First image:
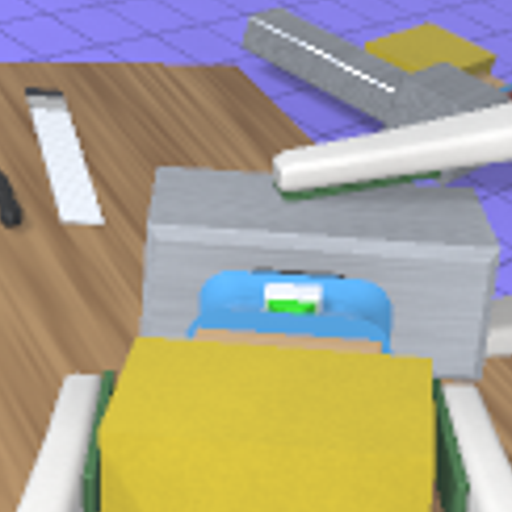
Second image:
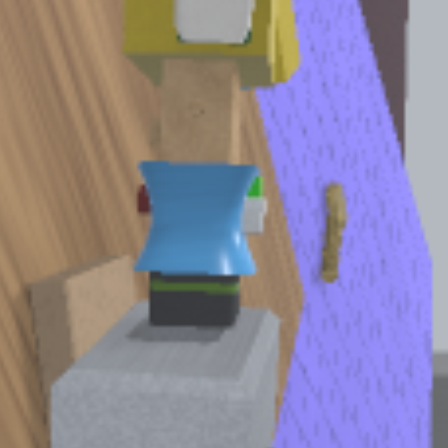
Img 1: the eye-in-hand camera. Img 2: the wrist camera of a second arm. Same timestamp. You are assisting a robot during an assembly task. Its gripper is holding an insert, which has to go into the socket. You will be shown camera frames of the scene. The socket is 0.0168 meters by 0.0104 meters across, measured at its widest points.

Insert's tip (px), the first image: [297, 302]
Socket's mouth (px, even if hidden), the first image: [294, 312]
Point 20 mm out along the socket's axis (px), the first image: [300, 379]
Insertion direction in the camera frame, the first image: [0.00, -0.34, 0.94]
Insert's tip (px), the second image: [195, 322]
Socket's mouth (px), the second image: [179, 329]
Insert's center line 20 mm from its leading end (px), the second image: [202, 151]
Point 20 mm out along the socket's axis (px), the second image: [186, 159]
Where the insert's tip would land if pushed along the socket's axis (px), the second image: [194, 331]
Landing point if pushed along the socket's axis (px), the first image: [297, 299]

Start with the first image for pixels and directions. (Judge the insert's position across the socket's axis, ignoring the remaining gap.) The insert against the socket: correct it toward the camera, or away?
away

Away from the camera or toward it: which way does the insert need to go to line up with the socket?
away

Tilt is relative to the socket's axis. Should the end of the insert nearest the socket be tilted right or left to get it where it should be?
left

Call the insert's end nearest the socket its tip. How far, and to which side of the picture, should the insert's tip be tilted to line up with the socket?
6.1° to the left

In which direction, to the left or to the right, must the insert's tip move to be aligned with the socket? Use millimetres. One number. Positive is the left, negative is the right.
0.5

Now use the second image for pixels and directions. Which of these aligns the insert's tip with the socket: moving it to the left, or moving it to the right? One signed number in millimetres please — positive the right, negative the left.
-1.8

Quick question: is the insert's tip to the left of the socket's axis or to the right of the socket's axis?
Right

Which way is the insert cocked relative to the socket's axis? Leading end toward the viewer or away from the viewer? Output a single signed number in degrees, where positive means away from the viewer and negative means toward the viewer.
-6.0

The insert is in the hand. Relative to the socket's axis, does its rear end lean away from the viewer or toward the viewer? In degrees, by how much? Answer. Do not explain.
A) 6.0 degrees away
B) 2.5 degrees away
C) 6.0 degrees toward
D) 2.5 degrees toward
A
